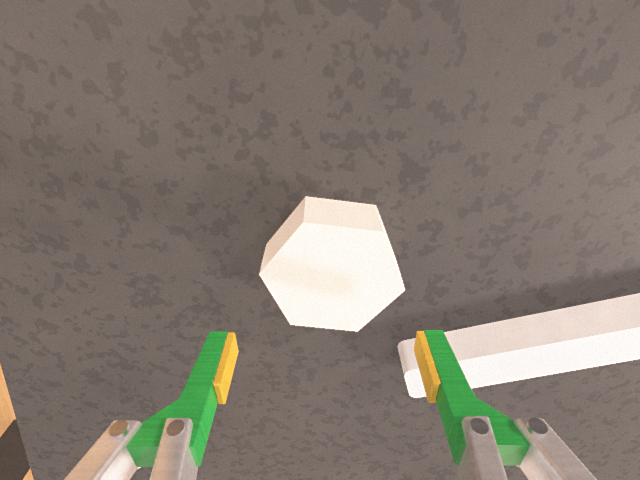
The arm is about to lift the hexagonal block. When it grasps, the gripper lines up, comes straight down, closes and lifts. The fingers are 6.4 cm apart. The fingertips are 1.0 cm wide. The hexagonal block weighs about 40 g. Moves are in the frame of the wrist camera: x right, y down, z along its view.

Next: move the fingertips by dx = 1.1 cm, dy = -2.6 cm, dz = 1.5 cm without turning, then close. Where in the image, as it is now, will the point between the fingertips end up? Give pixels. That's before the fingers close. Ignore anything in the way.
[351, 266]

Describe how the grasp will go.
A finger hits the hexagonal block on the way in.
